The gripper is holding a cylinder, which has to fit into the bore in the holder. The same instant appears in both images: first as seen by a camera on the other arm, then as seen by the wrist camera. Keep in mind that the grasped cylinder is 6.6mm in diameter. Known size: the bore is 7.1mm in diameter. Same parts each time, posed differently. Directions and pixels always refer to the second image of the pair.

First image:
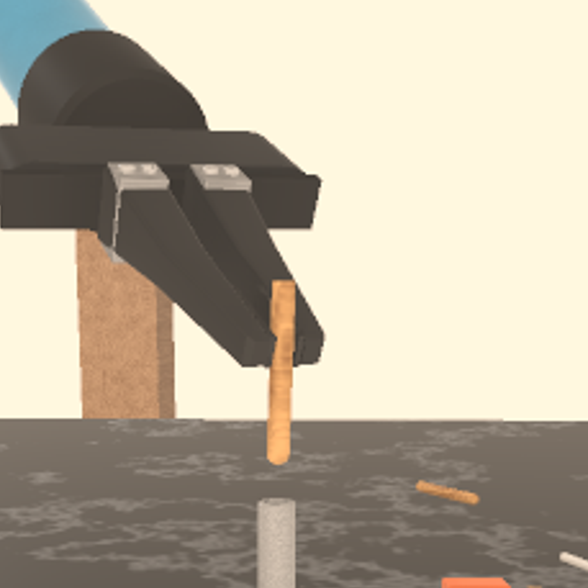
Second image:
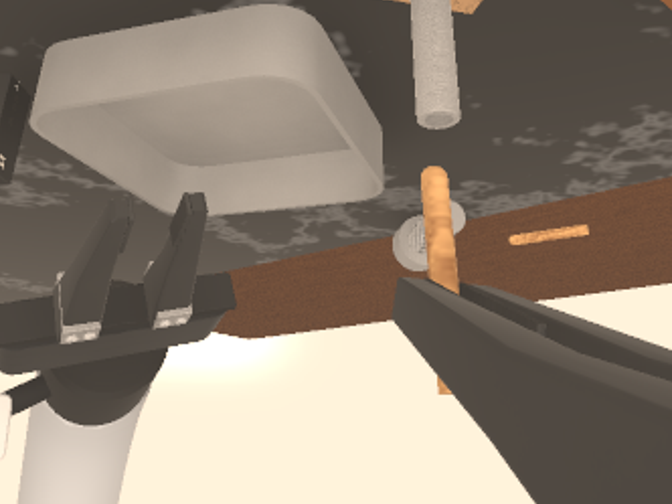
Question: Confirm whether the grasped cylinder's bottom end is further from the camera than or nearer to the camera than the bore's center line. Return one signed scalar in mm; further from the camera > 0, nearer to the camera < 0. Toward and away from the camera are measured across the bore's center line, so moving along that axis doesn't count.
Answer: +2.1
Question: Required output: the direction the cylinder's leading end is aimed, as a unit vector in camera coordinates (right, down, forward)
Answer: [-0.02, -0.89, 0.45]
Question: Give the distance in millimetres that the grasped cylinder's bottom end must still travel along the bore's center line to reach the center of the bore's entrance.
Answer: 11.5 mm

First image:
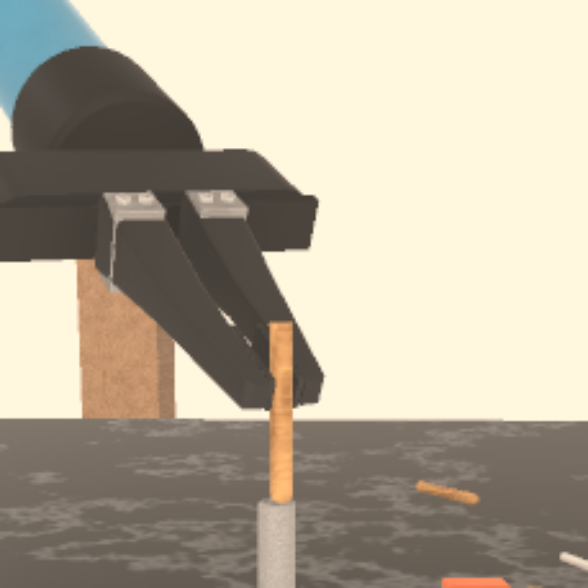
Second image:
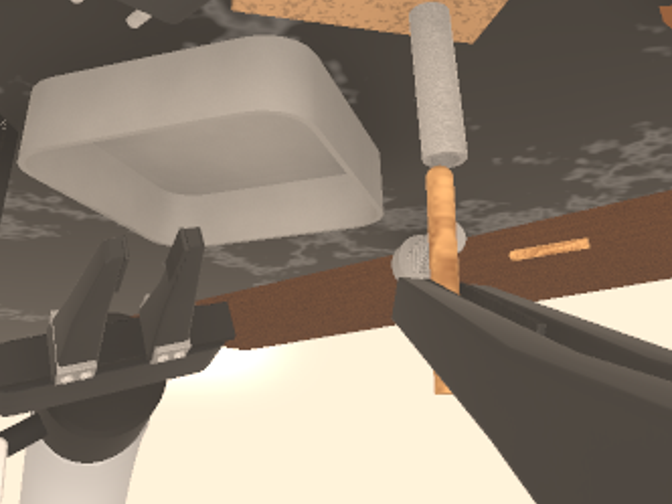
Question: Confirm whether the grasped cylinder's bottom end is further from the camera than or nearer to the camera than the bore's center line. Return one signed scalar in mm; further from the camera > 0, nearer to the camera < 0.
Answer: +3.0
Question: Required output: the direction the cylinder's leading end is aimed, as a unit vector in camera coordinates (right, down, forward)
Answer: [0.02, -0.90, 0.44]
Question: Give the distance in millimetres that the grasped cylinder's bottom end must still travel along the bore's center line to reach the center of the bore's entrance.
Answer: 0.2 mm

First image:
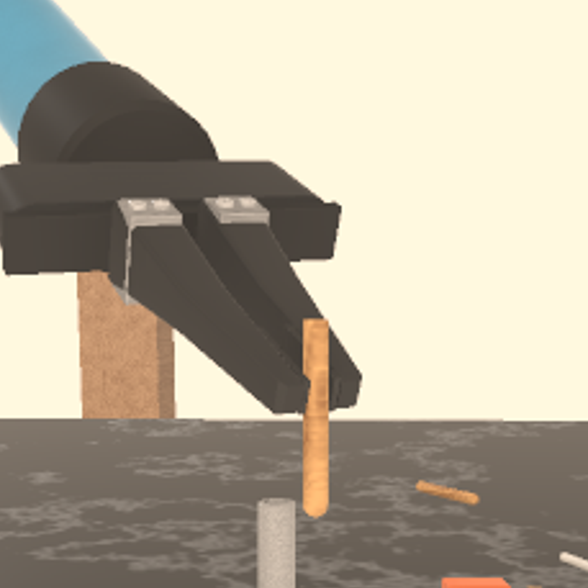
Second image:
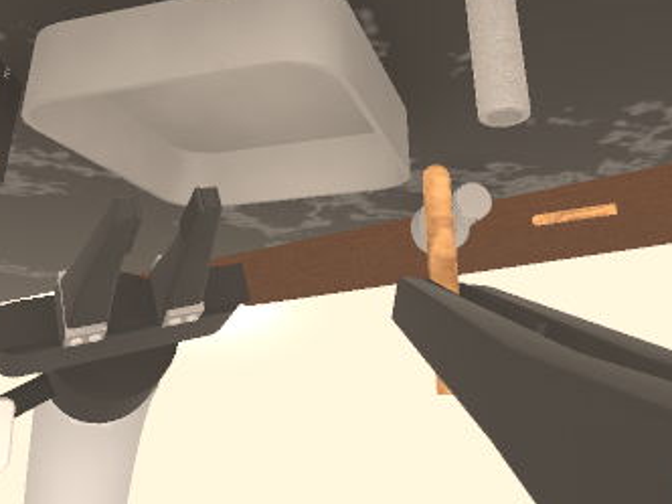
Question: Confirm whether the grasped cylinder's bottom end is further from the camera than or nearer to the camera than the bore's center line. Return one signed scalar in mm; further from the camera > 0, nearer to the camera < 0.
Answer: +23.0
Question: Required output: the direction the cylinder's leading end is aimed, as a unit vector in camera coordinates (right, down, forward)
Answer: [-0.01, -0.90, 0.43]
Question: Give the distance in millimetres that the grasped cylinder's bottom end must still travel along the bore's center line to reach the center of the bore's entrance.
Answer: 1.3 mm
